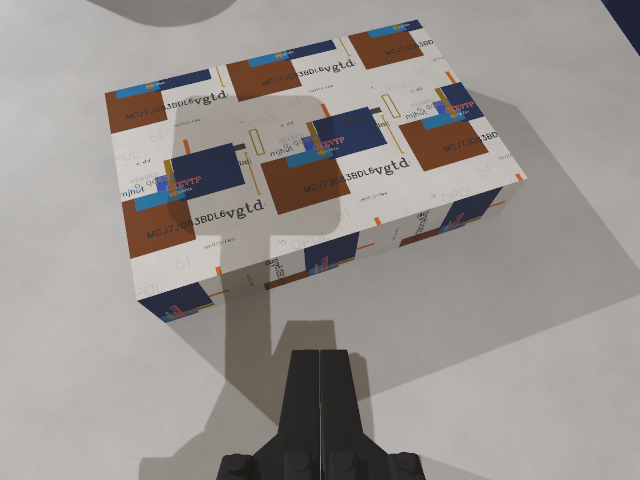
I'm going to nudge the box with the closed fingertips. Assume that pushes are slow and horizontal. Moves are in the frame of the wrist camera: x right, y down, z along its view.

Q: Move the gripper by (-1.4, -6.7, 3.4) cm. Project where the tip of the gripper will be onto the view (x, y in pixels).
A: (287, 187)

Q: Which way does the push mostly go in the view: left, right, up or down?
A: up

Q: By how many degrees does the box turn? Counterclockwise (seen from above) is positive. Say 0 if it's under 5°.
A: -12

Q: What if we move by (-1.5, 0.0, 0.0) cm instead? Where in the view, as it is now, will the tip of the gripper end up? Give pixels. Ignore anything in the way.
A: (277, 370)

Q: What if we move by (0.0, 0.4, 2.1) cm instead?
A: (319, 362)

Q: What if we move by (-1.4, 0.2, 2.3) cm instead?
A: (285, 355)

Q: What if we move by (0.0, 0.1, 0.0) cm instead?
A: (319, 371)
